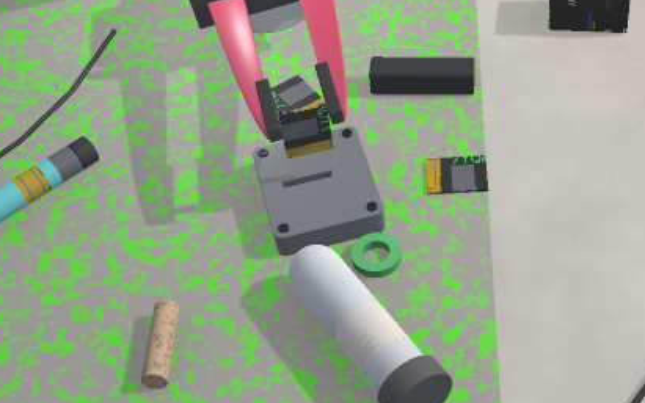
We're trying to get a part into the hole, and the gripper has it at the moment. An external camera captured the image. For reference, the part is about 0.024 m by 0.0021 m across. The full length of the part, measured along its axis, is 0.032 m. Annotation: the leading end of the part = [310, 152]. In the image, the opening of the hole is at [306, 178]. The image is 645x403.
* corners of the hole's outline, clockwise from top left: [281, 182], [330, 170], [332, 175], [283, 187]
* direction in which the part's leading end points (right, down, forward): [0.05, 0.59, 0.81]
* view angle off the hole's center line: 43°
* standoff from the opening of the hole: 18.7 mm
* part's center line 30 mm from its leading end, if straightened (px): [302, 110]
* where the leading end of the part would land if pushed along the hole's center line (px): [314, 177]
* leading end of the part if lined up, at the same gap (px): [302, 153]
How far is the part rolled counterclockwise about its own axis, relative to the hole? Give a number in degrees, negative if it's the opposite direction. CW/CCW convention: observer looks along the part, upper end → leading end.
-2
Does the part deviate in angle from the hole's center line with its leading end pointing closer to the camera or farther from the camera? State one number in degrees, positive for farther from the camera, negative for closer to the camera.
3
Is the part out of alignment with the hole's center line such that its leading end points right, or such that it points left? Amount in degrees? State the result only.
0°
